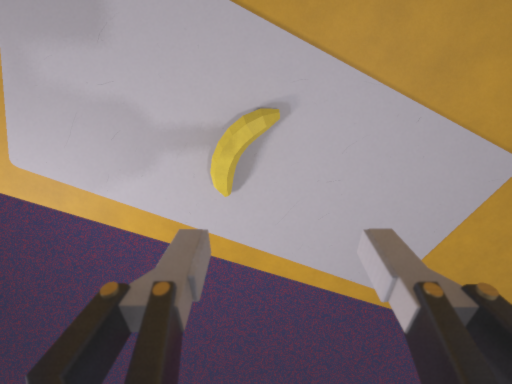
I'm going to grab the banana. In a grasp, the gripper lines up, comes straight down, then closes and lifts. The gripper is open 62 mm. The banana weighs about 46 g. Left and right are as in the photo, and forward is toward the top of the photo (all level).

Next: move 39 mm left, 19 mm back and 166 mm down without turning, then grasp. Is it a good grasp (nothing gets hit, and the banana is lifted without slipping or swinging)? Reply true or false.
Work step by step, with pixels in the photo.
Open fingertips: [202, 149] and [261, 149]
Their height above the table: 15 mm
Way in: clear.
The fingers overlap it by 9 mm from their tips.
They meet a corner or a slope.
That's too steep for friction to hold.
Answer: false

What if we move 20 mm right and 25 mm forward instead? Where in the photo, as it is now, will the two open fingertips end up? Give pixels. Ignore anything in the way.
[259, 189] and [430, 188]

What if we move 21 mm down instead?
[217, 212] and [343, 211]
